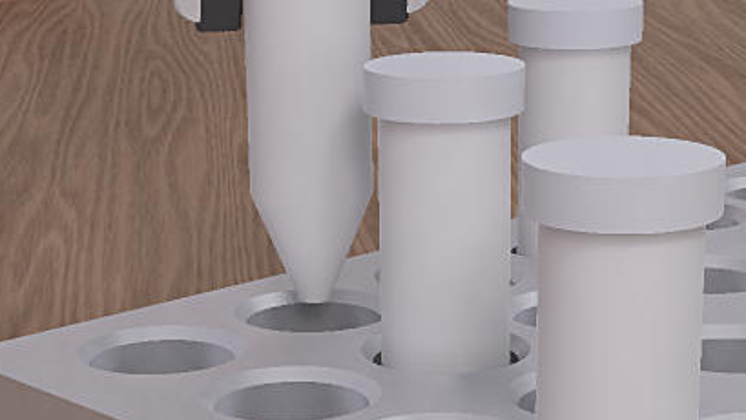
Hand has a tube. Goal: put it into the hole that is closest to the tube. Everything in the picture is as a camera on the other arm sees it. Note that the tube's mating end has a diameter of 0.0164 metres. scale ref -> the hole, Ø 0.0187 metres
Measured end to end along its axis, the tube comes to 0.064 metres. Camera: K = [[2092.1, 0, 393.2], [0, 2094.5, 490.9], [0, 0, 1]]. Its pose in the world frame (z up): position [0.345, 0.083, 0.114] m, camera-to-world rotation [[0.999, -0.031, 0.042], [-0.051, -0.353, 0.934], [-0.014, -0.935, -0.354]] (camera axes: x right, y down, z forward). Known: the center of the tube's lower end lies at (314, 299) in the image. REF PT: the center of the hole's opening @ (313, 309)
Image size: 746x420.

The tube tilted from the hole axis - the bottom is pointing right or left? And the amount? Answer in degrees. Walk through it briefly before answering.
Bottom at (314, 299)
30 mm back along its center line: (308, 77)
If it were straight, that would be at (308, 77)
The difference has a component of 0.8 px right
At about 7.64 px/mm, that's 0.8 / 7.64 = 0.1 mm
Its rear end leans asin(0.1 / 30) = 0° that way
Final answer: 0°
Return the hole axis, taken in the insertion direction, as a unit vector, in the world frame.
[0.00, 0.00, -1.00]
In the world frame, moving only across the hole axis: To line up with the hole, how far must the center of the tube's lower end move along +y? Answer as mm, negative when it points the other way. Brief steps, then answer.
Move right ≈ -0.1 mm, along [1.00, -0.01, 0.00]
Move farther from the camera ≈ -0.8 mm, along [0.01, 1.00, 0.00]
y: -0.1 × -0.01 + -0.8 × 1.0 = -0.8 mm
Final answer: -0.8
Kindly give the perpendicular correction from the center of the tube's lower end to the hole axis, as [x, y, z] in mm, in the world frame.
[-0.1, -0.8, 0.0]
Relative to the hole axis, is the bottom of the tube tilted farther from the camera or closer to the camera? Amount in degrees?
0°
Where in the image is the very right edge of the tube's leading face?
(329, 298)
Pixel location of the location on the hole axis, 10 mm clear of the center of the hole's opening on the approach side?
(311, 237)
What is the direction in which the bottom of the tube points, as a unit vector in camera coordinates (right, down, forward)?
[0.01, 0.94, 0.35]
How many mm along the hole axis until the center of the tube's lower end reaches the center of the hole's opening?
1.3 mm
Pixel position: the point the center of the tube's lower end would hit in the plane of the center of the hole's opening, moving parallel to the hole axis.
(314, 308)
